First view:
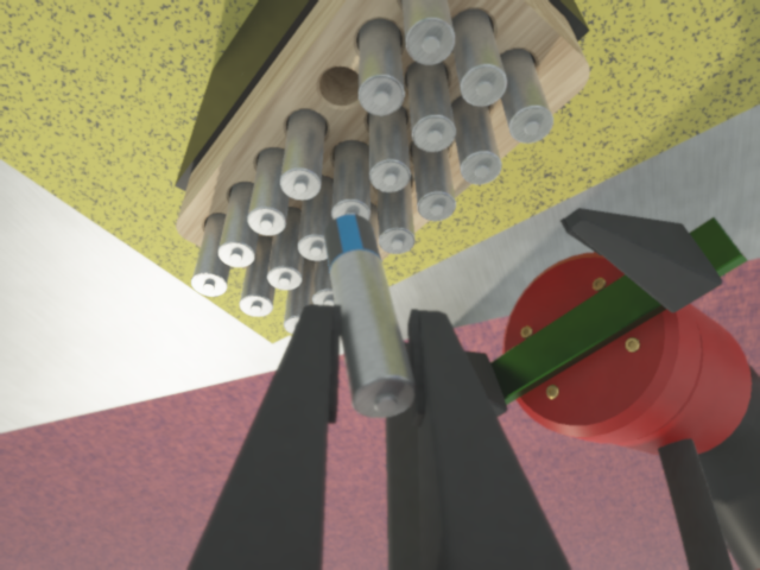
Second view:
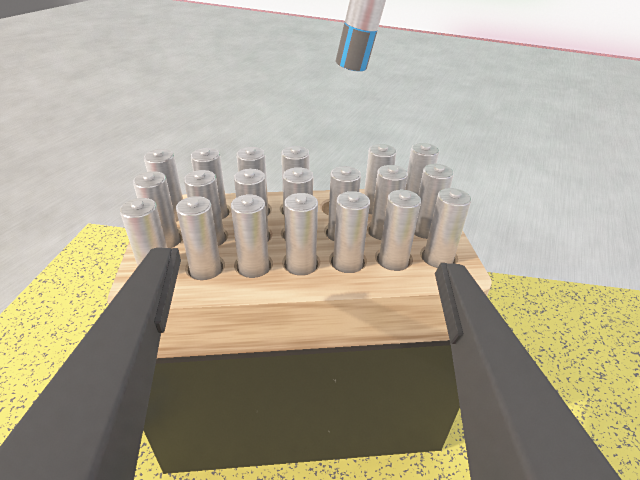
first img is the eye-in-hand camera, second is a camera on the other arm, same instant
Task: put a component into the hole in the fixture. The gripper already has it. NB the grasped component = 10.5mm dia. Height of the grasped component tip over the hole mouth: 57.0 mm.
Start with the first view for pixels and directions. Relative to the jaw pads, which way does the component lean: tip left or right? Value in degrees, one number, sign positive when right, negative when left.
-8
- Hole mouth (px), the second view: (336, 207)
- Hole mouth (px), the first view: (341, 88)
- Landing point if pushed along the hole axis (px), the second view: (340, 210)
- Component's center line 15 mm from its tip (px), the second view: (363, 15)
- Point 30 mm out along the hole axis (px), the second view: (340, 139)
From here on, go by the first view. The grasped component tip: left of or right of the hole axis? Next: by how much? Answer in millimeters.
Right, 3.0 mm
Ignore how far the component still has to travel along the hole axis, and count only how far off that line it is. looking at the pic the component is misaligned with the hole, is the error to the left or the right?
to the right
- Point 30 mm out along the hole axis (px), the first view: (337, 154)
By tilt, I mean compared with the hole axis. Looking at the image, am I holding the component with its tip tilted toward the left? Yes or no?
Yes
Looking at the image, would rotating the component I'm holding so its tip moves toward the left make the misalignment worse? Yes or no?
Yes
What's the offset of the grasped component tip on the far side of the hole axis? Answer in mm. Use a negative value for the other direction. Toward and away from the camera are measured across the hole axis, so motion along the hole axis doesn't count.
0.1
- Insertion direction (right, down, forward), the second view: [-0.02, 0.78, 0.63]
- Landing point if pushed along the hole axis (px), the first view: (352, 89)
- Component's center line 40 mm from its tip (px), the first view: (380, 379)
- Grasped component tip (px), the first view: (348, 233)
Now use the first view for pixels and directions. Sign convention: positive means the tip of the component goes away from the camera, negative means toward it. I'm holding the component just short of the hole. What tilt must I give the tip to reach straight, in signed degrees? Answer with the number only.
-7
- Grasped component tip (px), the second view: (350, 65)
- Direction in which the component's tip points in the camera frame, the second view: [-0.21, 0.74, 0.64]
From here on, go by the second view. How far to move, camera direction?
2.2 mm away from the camera.
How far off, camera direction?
2.2 mm too close to the camera.
